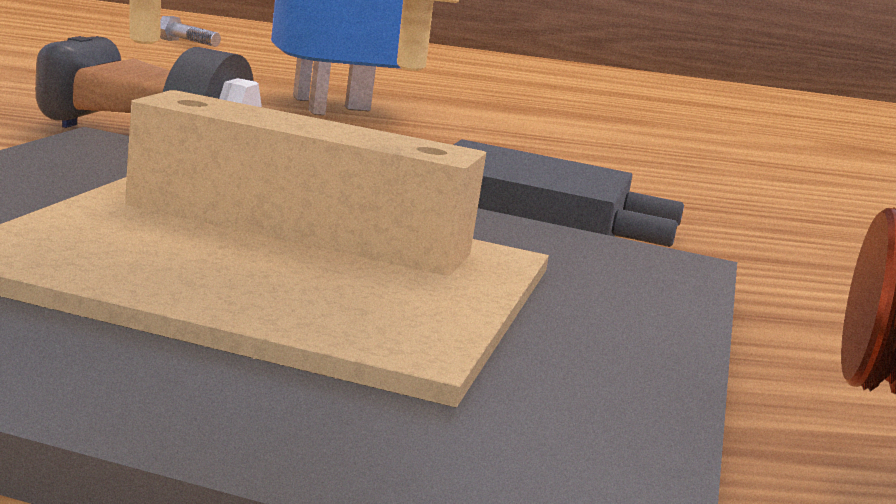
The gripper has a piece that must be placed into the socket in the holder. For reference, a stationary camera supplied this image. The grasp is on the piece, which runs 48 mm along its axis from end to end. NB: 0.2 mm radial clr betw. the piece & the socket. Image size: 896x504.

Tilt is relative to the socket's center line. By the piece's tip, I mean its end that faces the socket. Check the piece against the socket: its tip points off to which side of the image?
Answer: Right
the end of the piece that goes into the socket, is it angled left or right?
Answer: right
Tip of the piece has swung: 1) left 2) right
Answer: 2
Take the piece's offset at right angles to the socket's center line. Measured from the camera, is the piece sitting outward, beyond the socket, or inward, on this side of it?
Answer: Inward
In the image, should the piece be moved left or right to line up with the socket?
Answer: Right
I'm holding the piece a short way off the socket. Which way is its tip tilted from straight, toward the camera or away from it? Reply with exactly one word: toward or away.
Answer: away
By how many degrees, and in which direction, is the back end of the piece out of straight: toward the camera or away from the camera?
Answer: 7°, toward the camera
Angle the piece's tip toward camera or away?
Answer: toward
